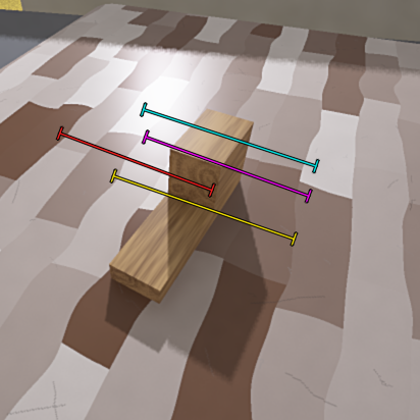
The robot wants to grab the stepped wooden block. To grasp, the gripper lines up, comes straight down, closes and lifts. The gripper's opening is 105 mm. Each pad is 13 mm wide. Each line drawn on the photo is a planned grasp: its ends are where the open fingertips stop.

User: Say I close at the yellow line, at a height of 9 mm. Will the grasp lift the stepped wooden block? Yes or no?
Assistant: Yes
